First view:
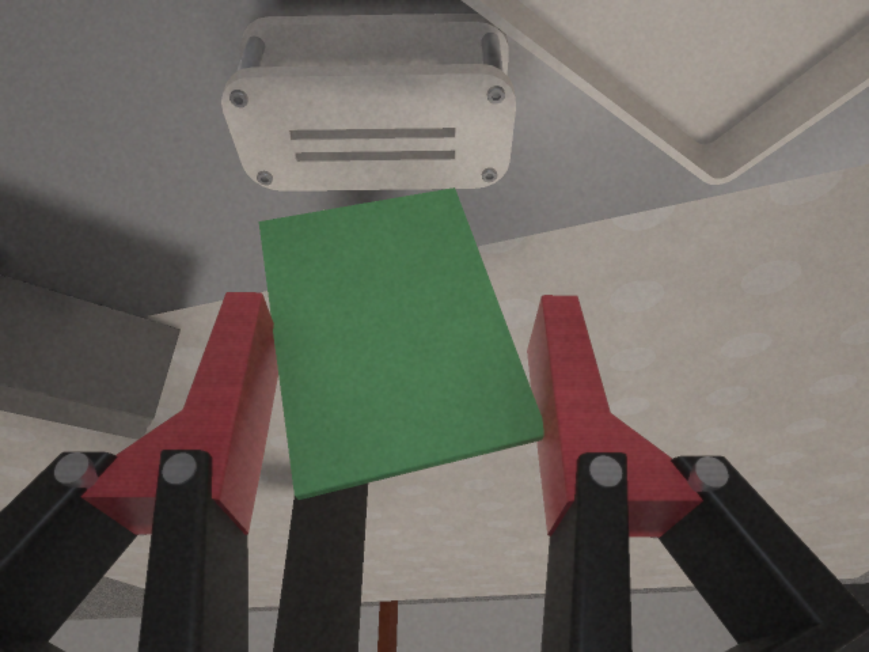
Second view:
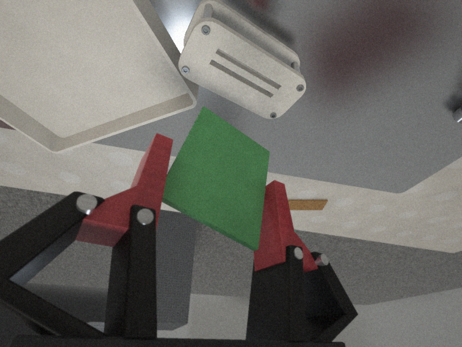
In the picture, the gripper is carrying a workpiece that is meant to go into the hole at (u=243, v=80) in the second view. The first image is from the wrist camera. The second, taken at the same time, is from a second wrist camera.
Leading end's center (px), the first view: (359, 207)
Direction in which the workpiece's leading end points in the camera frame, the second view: [0.18, -0.69, 0.70]
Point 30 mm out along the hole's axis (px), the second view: (244, 113)
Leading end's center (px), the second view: (237, 131)
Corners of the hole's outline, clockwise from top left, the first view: (289, 130), (455, 128), (455, 137), (291, 140)
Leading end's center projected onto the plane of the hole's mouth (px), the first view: (369, 109)
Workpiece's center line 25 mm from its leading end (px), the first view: (382, 296)
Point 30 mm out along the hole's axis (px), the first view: (365, 213)

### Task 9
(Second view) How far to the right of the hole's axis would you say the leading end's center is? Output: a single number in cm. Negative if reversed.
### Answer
-0.44

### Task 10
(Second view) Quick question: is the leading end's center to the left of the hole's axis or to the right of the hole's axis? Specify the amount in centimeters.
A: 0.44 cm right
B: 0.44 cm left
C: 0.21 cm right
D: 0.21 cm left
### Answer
B

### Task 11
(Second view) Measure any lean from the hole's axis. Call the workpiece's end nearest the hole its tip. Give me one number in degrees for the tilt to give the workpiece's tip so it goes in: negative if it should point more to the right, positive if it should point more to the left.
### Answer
+10°

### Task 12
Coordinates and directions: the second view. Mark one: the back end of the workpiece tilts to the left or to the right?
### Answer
left

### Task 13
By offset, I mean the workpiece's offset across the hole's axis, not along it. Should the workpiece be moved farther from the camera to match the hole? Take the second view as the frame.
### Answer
No

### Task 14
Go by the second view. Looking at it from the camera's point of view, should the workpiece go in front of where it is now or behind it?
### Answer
front

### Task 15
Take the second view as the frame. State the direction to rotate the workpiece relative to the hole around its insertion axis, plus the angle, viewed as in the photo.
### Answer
counterclockwise, 2°

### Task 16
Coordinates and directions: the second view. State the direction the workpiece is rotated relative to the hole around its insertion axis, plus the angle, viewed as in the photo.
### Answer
clockwise, 2°
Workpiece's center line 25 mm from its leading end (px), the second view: (228, 161)
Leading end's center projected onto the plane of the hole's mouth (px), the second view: (236, 89)

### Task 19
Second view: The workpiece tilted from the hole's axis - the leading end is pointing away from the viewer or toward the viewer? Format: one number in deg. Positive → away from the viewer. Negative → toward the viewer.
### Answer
+11

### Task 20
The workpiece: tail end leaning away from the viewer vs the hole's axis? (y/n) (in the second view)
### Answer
No
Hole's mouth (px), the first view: (372, 134)

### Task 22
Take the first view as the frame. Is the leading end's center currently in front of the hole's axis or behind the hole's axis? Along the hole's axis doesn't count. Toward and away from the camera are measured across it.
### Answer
In front

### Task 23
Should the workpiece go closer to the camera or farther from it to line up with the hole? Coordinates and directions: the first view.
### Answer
Farther
